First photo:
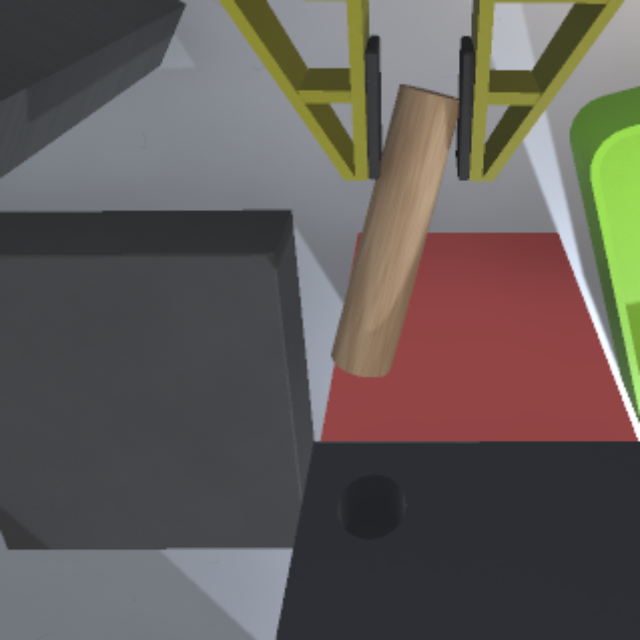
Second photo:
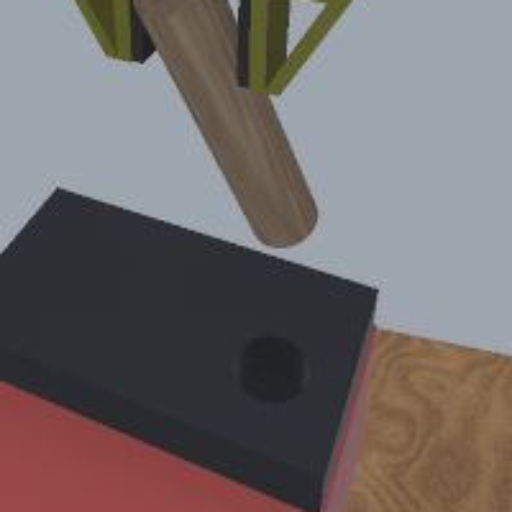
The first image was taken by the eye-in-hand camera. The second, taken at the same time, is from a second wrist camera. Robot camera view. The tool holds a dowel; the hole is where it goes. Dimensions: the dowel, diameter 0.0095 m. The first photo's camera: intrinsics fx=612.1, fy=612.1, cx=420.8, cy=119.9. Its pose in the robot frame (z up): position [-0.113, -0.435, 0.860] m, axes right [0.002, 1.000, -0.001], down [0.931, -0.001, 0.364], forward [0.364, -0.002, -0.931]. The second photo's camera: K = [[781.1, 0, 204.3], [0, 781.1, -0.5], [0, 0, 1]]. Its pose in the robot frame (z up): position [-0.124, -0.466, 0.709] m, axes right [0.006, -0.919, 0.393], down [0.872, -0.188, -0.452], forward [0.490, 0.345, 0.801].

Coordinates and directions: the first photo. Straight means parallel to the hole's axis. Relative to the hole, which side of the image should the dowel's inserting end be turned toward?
Right

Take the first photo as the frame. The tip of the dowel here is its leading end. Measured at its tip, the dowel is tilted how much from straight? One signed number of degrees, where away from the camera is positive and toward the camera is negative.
-14°

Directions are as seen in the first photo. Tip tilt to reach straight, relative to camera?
14° away from the camera.

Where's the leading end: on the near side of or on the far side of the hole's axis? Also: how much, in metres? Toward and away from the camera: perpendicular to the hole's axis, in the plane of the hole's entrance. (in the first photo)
0.000 m

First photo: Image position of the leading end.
(361, 359)

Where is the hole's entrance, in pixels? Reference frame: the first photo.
(371, 505)

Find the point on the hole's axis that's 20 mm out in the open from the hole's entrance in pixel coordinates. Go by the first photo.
(368, 418)

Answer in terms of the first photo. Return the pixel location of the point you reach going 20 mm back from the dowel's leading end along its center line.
(393, 236)

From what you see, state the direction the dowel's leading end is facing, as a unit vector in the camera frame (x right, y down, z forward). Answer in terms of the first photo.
[-0.25, 0.96, 0.10]

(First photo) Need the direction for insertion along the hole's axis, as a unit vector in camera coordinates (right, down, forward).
[0.00, 0.93, 0.36]

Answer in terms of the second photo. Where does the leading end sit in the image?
(284, 218)

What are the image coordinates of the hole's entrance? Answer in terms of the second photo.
(271, 368)

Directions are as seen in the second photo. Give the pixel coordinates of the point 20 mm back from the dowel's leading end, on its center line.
(239, 124)

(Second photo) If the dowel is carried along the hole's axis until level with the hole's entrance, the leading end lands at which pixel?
(275, 367)

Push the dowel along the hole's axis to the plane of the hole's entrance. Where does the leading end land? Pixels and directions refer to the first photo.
(368, 507)
